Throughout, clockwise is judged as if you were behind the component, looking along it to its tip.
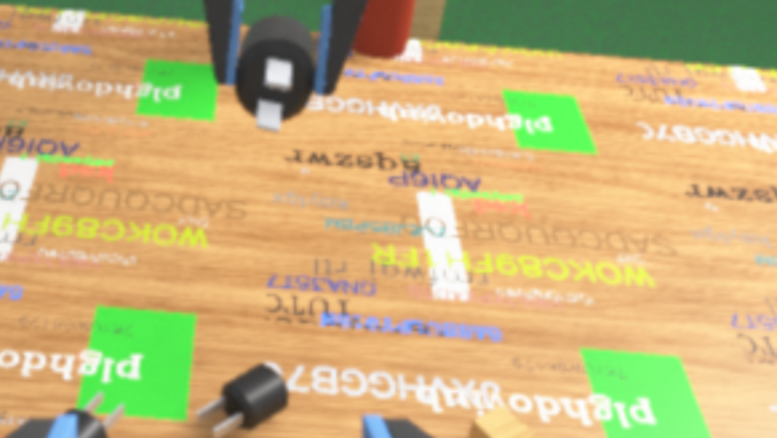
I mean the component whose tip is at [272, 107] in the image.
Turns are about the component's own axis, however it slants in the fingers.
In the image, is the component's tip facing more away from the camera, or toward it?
Toward
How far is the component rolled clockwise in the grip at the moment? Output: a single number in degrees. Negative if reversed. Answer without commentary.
-6
